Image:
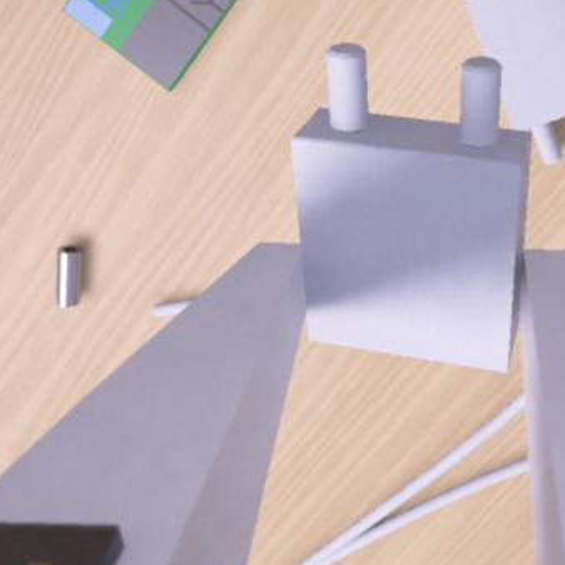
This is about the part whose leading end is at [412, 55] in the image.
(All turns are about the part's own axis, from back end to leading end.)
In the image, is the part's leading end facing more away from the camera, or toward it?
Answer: Toward
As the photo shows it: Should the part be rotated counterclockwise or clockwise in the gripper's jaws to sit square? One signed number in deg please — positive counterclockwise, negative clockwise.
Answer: +12
